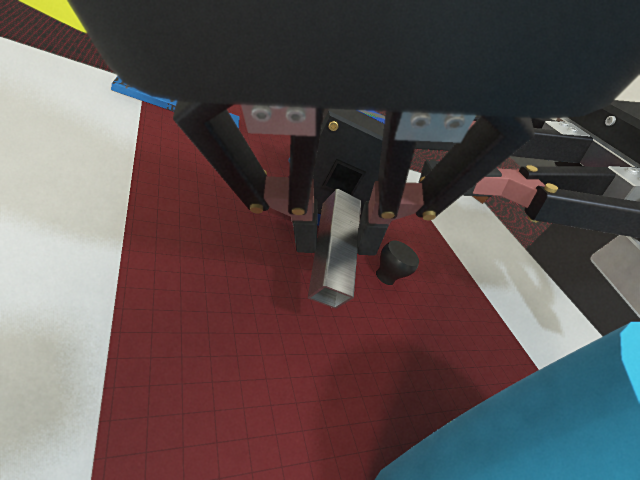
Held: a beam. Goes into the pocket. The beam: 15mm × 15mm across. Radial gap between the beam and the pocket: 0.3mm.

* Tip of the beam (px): (341, 202)
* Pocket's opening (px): (343, 179)
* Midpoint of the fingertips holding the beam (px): (336, 242)
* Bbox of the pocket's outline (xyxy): [325, 163, 362, 195]
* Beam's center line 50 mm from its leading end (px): (331, 288)
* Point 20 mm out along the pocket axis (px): (344, 198)
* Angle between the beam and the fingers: 77 deg
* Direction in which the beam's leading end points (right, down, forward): [0.11, -0.80, 0.59]
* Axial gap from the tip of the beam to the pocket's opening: 26 mm
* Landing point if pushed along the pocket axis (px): (340, 178)
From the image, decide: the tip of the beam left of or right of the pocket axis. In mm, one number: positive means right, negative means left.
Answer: -2
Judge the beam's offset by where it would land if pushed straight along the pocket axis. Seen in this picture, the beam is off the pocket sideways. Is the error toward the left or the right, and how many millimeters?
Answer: Toward the left, 2 mm
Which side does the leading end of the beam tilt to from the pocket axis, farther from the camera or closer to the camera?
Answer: Closer
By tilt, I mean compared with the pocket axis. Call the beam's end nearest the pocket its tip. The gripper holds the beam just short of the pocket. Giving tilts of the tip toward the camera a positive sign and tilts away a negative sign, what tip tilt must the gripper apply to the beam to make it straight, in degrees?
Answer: -16°
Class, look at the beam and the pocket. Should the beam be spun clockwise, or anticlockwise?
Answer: anticlockwise
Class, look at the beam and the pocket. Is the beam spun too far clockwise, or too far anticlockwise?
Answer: clockwise
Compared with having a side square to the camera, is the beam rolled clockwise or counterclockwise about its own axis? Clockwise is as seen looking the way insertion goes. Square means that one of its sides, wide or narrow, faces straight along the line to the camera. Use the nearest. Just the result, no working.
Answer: Clockwise
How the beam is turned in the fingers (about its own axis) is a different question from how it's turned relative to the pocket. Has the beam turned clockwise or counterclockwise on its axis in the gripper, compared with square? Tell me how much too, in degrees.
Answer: Clockwise, 29 deg
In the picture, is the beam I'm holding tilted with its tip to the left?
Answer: No
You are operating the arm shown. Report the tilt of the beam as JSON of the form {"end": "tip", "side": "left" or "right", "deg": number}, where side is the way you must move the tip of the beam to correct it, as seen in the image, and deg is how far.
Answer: {"end": "tip", "side": "left", "deg": 7}
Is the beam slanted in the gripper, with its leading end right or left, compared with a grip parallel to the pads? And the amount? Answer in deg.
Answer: Right, 5 deg
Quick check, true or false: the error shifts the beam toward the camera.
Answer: True
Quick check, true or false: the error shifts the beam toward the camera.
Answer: True
